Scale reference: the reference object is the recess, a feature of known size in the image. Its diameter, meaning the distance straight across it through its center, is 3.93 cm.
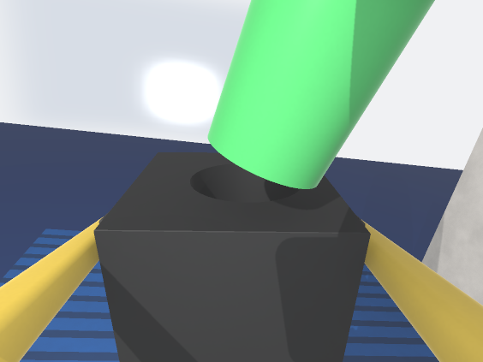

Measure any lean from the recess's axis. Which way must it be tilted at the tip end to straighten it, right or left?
right

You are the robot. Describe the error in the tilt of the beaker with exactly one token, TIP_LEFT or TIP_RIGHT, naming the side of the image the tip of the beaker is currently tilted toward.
TIP_LEFT

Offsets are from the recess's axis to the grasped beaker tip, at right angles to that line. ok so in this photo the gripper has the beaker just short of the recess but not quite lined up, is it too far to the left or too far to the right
too far to the right

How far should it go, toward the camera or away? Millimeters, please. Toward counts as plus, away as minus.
-24 mm
